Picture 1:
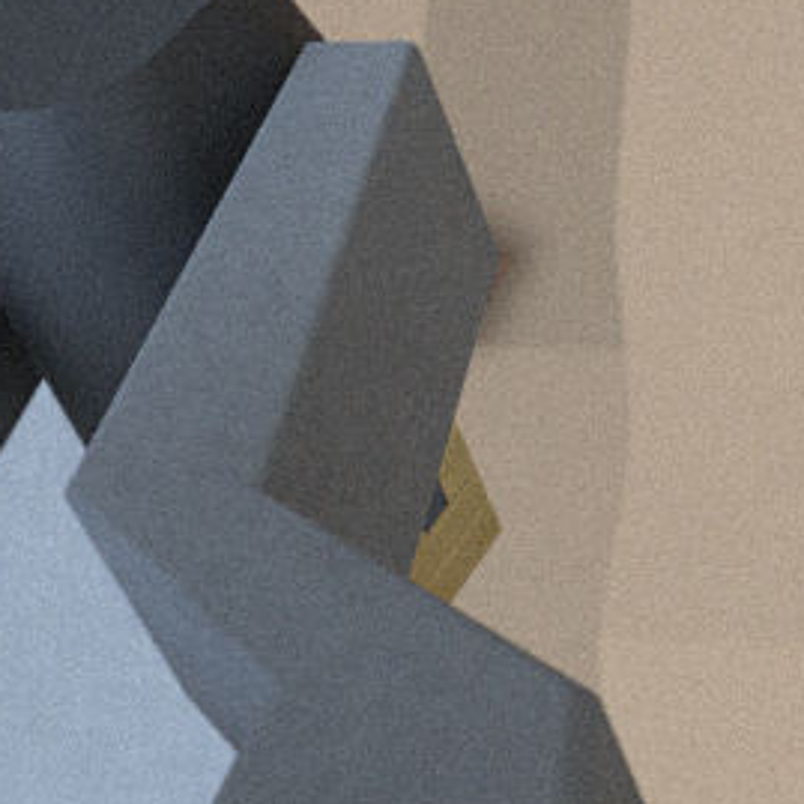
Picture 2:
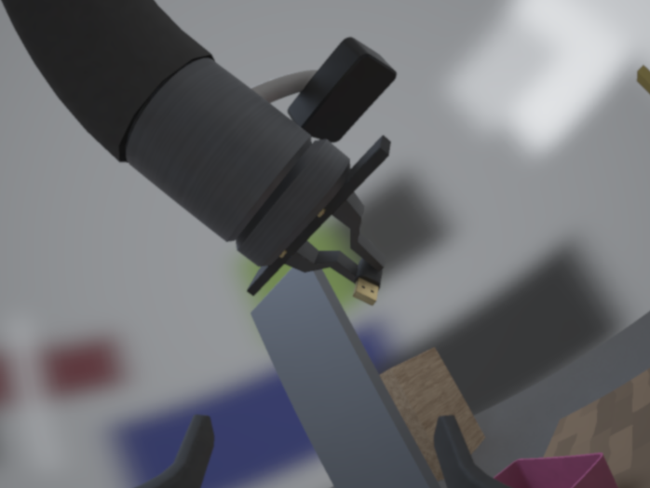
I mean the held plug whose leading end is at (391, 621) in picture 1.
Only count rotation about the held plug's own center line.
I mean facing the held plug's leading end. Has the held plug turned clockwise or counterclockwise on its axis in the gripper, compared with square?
Counterclockwise
